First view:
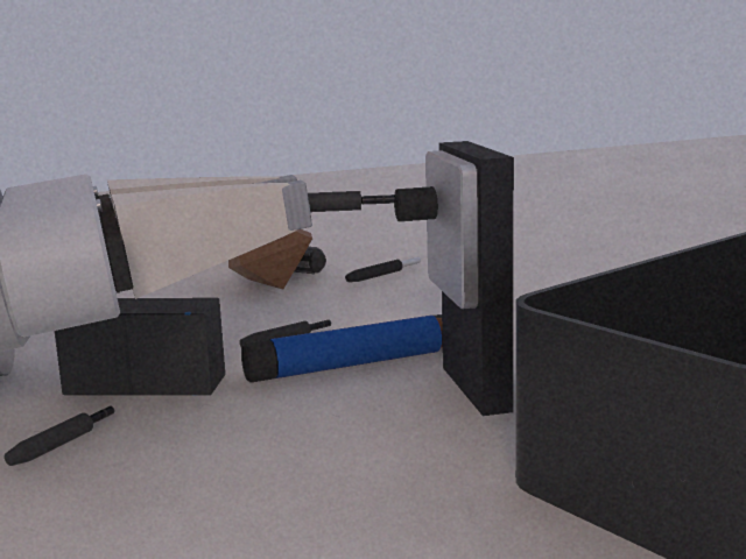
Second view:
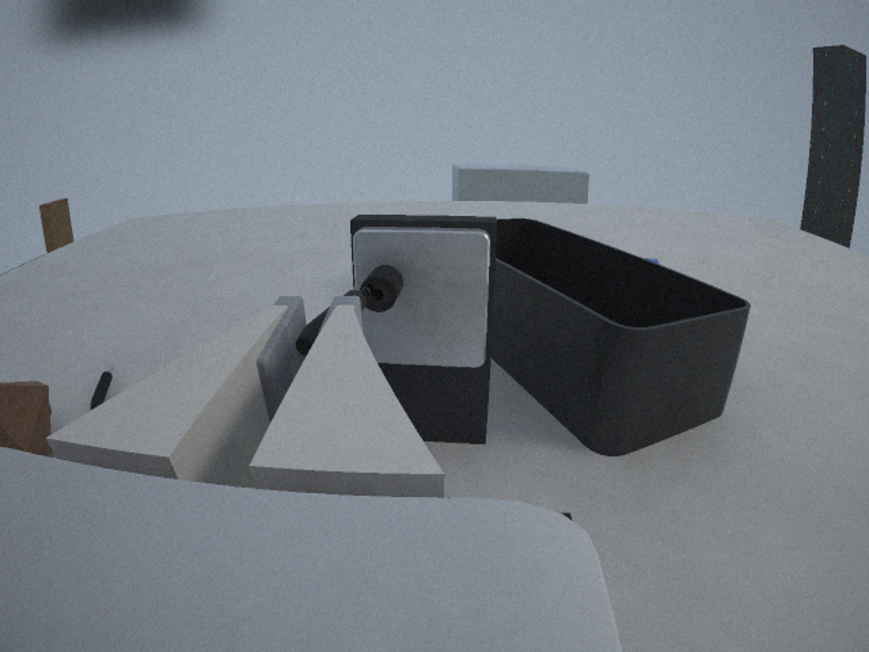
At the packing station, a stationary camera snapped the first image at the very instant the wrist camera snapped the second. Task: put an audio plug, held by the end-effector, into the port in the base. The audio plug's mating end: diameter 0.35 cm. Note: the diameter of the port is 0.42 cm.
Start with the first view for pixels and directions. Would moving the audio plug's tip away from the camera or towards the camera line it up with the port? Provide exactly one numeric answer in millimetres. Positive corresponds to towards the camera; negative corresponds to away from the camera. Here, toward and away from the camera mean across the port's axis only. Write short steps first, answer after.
The first view: tip at (395, 198), port at (397, 205)
The second view: tip at (369, 288), port at (377, 294)
Let g be the gap along the axis, d the offset away from the first view's camera, and s the offset downward in the first view
s ≈ -2.7 mm
In the first view it looks 0.8 mm out along the axis: 0.98 g + 0.22 d = 0.8
In the second view it looks -3.4 mm across the axis (right is positive): -0.72 d + 0.7 s = -3.4
Solving: g = 0.3 mm, d = 2.1 mm
Answer: 2.1
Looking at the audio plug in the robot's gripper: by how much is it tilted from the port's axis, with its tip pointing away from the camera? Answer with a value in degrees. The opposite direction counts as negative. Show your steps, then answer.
If it were straight, the audio plug would be seen about 77° from end-on
It's seen about 84° from end-on
Its rear end leans 84 - 77 = 7° away from the camera, so its tip points towards the camera
Answer: -7
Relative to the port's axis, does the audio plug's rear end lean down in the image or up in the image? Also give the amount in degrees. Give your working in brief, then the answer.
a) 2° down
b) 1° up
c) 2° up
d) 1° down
Tip at (395, 198)
30 mm back along its center line: (321, 202)
If it were straight, that would be at (321, 204)
The difference has a component of 2.2 px up in the image
At about 2.5 px/mm, that's 2.2 / 2.5 = 0.9 mm
Its rear end leans asin(0.9 / 30) = 2° that way, so its tip points down in the image
Answer: c
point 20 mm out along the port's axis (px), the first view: (348, 209)
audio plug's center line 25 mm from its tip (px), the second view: (341, 313)
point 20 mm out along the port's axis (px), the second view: (364, 315)
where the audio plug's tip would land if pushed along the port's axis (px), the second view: (370, 288)
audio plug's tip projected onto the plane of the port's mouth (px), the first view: (395, 198)
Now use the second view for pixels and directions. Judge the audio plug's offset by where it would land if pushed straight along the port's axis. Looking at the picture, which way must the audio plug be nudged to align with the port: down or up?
Down
